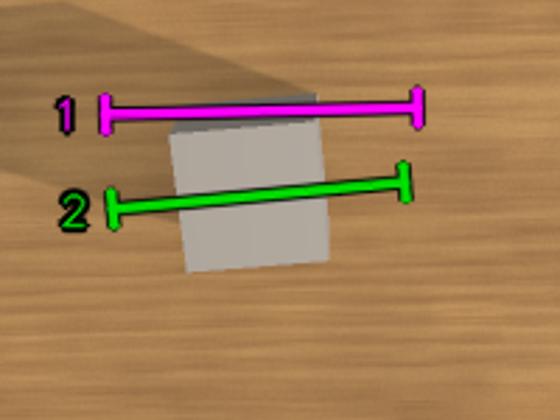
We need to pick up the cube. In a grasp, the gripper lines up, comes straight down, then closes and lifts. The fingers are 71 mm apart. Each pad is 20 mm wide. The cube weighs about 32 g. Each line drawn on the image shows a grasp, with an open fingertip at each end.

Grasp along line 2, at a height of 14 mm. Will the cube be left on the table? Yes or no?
No
